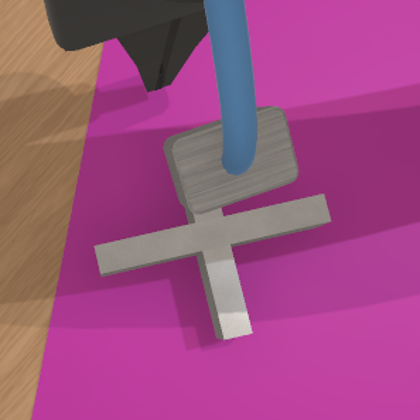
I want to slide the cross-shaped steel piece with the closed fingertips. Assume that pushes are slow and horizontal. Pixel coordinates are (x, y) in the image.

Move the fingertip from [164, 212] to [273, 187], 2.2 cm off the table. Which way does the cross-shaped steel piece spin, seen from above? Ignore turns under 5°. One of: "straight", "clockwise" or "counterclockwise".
clockwise
